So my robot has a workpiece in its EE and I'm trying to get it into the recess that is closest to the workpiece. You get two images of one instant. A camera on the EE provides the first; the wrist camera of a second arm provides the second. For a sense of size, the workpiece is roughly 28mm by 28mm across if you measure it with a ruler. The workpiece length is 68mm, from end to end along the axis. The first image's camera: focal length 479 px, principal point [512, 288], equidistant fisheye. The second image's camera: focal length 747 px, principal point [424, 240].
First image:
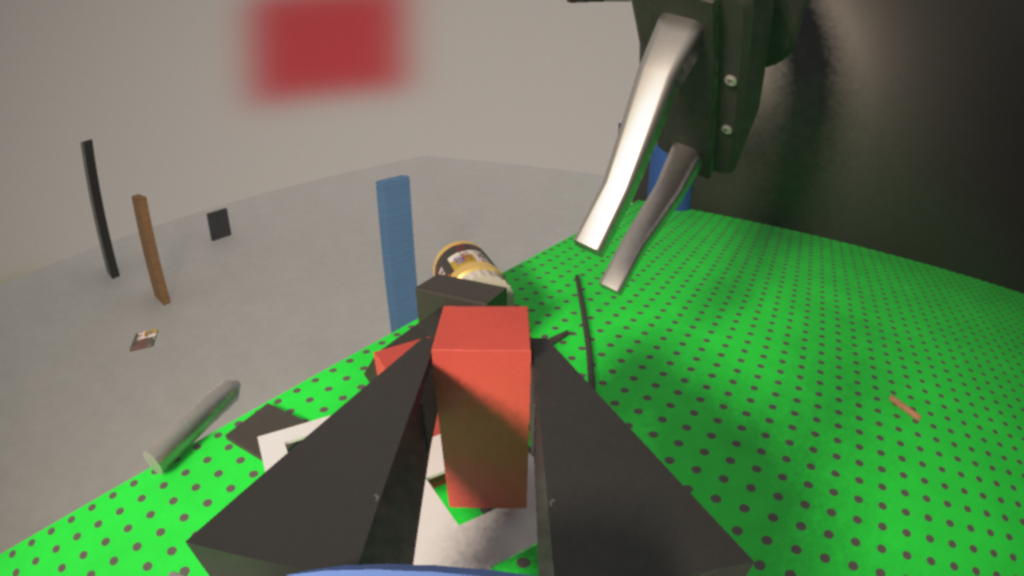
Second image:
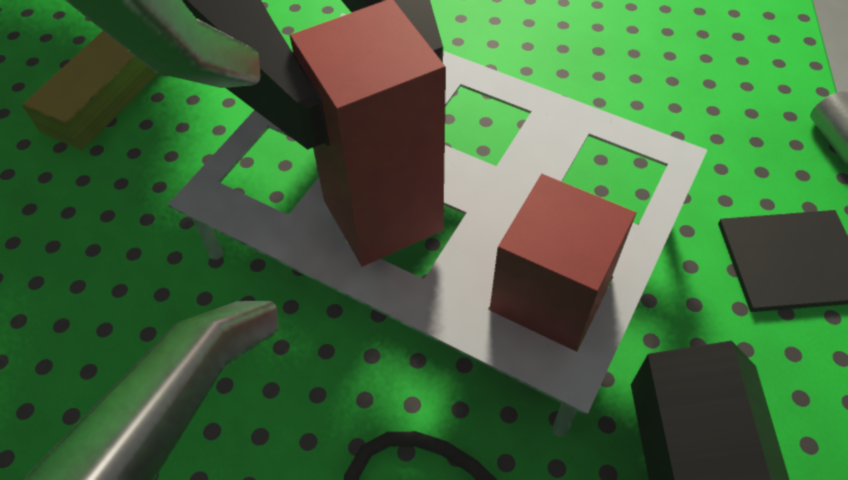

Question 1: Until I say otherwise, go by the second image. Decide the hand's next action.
Turn the workpiece 32.9 degrees anticlockwise, as seen from its rear end. Move the workpiece 7.2 mm to the right. Then guide it straight in.
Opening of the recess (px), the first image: [473, 487]
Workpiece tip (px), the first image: [489, 481]
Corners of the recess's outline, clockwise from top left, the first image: [425, 477], [486, 453], [523, 495], [458, 525]
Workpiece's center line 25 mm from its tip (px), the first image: [487, 433]
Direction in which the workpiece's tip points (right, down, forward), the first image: [0.00, 0.91, 0.41]
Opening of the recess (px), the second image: [406, 226]
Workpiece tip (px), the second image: [382, 215]
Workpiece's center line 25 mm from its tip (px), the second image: [377, 165]
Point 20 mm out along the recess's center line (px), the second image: [404, 189]
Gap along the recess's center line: 7.0 mm
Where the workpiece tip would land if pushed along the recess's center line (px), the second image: [384, 228]
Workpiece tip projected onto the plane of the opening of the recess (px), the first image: [489, 492]
